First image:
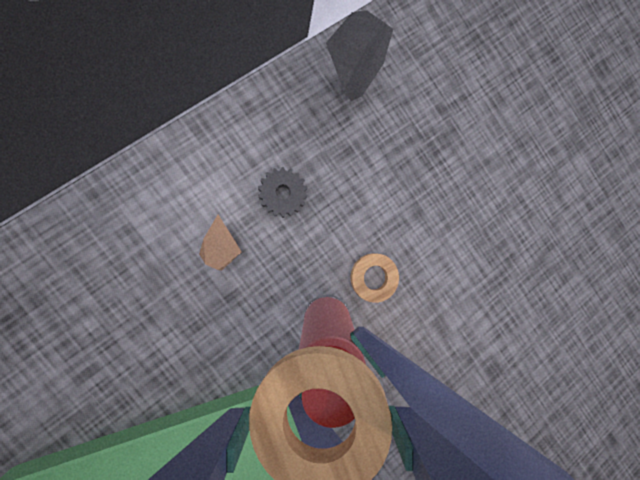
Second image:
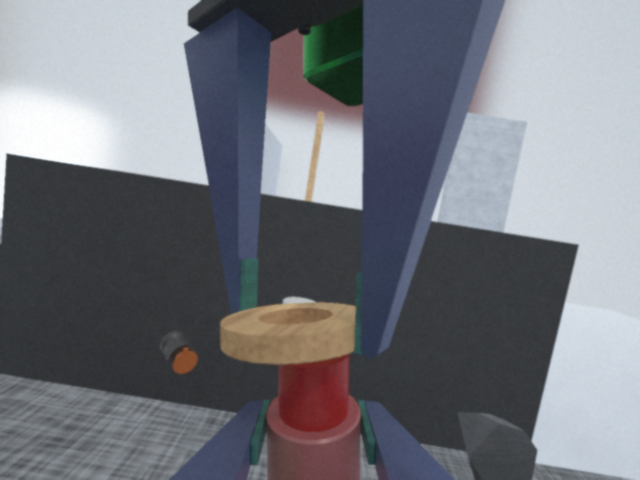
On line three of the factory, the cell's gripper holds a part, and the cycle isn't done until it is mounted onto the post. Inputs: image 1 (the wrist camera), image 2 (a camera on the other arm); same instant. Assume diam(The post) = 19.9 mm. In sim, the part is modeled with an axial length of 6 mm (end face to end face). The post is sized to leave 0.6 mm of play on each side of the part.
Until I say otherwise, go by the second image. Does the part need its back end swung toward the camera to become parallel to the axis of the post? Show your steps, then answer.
Leading end at (296,337)
10 mm back along its center line: (295,301)
If it were straight, that would be at (296,302)
The difference has a component of 0.9 px away from the camera
At about 0.95 px/mm, that's 0.9 / 0.95 = 0.9 mm
Its back end leans asin(0.9 / 10) = 5° that way, so its leading end points toward the camera
Answer: yes
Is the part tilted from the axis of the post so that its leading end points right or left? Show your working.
Leading end at (296,337)
10 mm back along its center line: (295,301)
If it were straight, that would be at (296,302)
The difference has a component of 1.2 px left
At about 3.54 px/mm, that's 1.2 / 3.54 = 0.3 mm
Its back end leans asin(0.3 / 10) = 2° that way, so its leading end points right
Answer: right
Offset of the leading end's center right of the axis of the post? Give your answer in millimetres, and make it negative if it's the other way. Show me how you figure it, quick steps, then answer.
Leading end at (296,337), post at (313,350)
Gap along the axis ≈ 3.8 mm
Pushed straight on, it lands at (296,350)
Its miss has a component of 16.9 px left
Scale that way ≈ 3.53 px/mm
Offset = 16.9 / 3.53 = 4.8 mm
Answer: -4.8
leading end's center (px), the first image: (321,413)
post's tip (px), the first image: (333,397)
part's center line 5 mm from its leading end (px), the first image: (319,423)
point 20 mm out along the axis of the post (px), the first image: (336,442)
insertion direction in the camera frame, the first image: [-0.01, -0.03, 1.00]
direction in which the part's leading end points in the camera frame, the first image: [0.08, 0.03, 1.00]
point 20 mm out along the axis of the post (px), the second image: (313,280)
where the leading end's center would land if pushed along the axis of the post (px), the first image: (321,406)
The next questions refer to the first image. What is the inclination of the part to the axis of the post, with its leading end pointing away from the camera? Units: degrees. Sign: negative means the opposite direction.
3
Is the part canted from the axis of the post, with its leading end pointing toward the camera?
no
